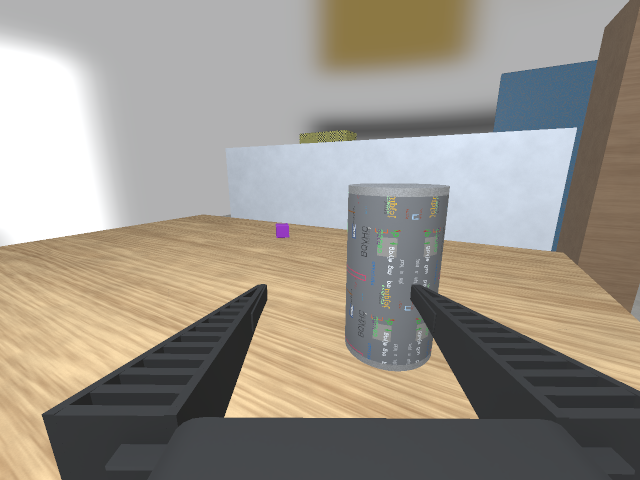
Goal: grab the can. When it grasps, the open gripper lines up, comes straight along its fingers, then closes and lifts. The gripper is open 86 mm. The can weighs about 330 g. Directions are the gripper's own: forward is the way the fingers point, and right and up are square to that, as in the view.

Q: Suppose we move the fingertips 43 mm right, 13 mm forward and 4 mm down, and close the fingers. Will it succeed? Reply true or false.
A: false
